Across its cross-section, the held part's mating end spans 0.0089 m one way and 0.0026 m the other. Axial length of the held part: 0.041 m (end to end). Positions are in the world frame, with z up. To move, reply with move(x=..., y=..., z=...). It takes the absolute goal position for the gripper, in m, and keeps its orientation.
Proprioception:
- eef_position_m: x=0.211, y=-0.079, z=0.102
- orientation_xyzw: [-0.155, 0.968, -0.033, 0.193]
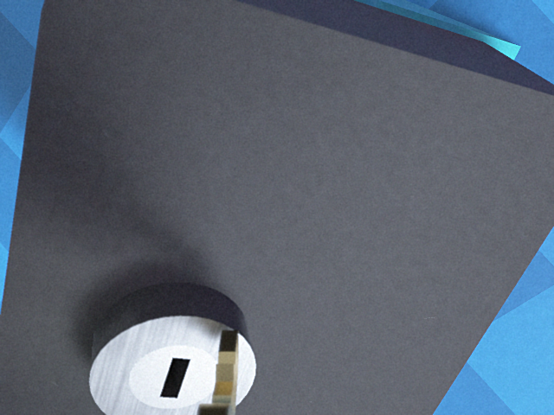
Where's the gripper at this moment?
x=0.211, y=-0.079, z=0.102
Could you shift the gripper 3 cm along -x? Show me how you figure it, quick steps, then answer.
Now at x=0.211, y=-0.079, z=0.102
Move by x=-0.030, y=0.000, z=0.000
x: 0.211 - 0.030 = 0.181
y: -0.079 + 0.000 = -0.079
z: 0.102 + 0.000 = 0.102
Answer: move(x=0.181, y=-0.079, z=0.102)
